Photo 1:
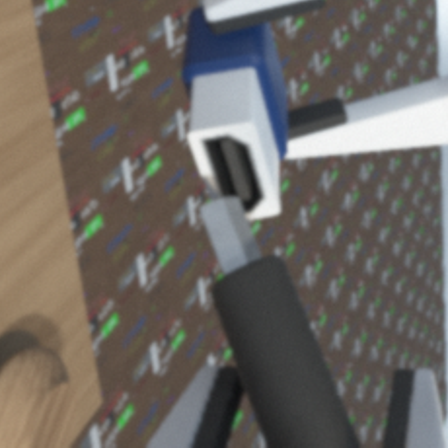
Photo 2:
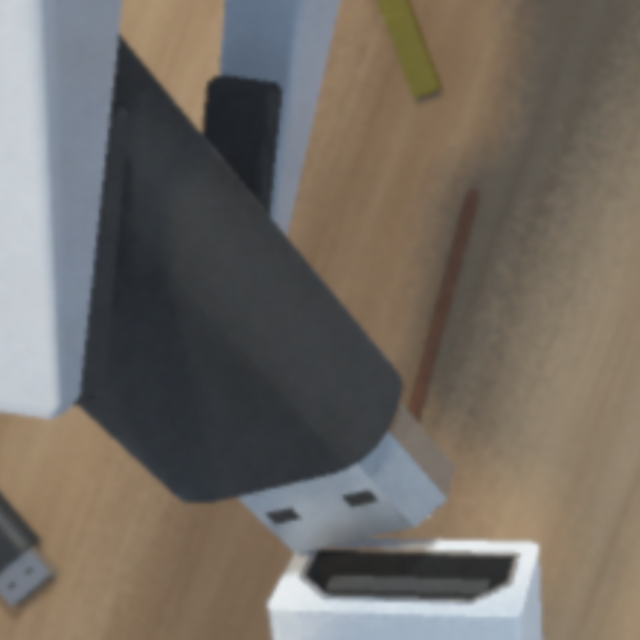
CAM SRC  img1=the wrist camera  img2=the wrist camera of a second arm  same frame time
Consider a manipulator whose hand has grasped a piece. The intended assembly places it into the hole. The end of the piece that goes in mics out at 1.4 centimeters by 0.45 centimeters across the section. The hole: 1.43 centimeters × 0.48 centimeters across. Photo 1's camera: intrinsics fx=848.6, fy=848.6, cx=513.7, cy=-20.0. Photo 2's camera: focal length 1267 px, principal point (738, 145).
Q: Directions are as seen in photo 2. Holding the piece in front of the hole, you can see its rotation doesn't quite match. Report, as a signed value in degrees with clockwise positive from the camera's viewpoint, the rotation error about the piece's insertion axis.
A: +4 degrees

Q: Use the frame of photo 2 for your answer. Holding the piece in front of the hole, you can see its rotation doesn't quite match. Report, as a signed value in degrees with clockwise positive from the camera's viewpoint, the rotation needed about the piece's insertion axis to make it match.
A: -4 degrees

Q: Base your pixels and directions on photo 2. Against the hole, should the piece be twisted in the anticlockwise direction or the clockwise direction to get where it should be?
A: anticlockwise

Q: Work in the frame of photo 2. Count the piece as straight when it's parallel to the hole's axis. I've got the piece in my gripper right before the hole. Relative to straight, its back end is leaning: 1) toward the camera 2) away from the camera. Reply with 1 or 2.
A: 1

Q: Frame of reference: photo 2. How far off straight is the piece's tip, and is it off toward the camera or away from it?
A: 9°, away from the camera

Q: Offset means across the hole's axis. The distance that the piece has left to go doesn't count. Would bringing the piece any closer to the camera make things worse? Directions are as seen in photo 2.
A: No

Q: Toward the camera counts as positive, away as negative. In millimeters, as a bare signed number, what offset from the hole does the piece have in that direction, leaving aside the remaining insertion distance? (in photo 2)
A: -3.2

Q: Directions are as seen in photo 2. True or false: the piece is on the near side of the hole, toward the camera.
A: False

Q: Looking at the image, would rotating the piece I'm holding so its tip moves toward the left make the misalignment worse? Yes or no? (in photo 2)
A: No

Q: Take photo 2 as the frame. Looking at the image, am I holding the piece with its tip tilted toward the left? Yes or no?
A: No

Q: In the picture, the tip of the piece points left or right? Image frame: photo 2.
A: right

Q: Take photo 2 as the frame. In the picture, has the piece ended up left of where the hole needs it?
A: Yes
